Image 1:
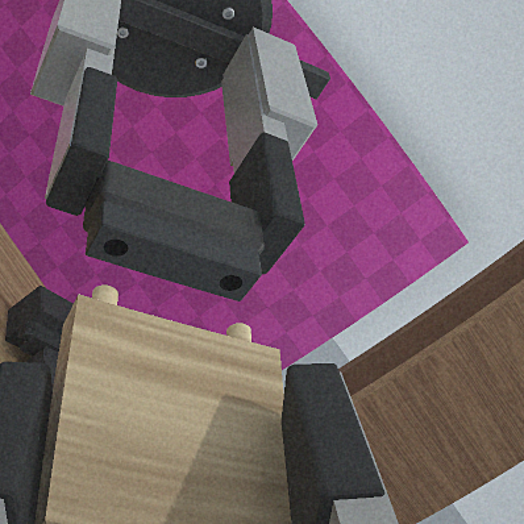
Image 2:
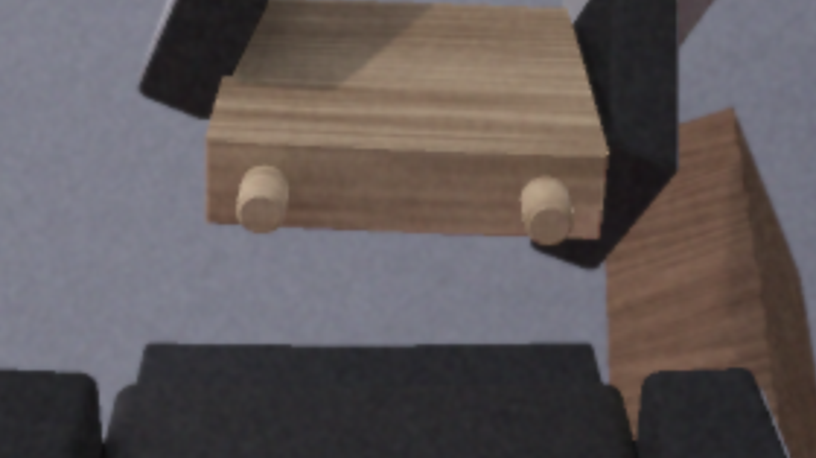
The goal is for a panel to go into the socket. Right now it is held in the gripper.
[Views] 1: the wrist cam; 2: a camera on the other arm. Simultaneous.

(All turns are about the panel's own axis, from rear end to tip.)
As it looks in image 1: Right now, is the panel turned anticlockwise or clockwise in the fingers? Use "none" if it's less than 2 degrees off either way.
clockwise

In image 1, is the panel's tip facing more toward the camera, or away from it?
away

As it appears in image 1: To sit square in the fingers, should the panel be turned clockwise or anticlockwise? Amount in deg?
22 degrees anticlockwise

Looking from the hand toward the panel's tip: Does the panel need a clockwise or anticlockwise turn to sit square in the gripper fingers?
anticlockwise

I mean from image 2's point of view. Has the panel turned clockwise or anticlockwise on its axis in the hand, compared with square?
anticlockwise
